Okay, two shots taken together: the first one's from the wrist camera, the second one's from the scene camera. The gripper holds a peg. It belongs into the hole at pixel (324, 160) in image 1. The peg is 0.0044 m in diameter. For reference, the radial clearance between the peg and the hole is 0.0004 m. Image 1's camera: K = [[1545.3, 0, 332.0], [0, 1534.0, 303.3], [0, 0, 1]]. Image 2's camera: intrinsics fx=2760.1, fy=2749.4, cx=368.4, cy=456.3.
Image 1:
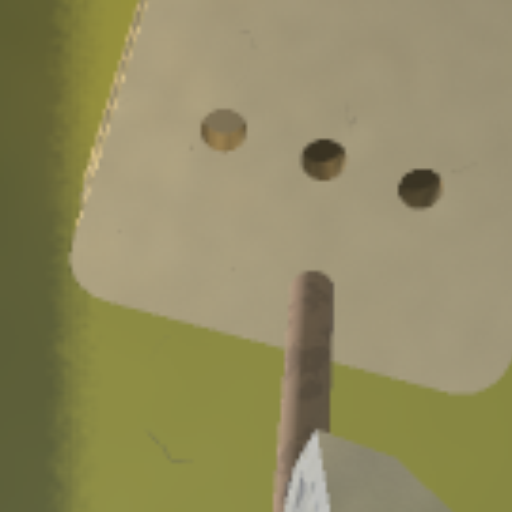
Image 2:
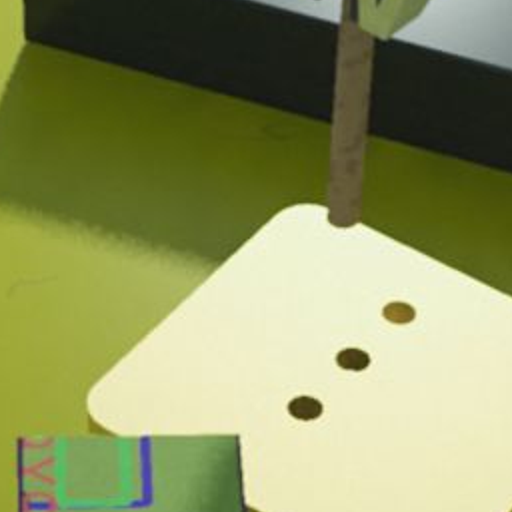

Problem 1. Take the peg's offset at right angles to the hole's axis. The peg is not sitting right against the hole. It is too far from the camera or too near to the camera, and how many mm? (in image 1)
Too far from the camera, by 3.2 mm.
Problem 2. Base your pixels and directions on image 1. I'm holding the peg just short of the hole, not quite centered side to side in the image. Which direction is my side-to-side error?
Leftward.
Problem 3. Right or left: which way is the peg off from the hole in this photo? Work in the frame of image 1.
It's off to the left.
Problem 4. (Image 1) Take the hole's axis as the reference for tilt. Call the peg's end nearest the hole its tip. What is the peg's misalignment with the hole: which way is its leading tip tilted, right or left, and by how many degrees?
Right, 4 degrees
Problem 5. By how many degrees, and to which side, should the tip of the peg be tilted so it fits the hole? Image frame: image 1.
4° to the left
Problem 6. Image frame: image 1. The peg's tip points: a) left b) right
b
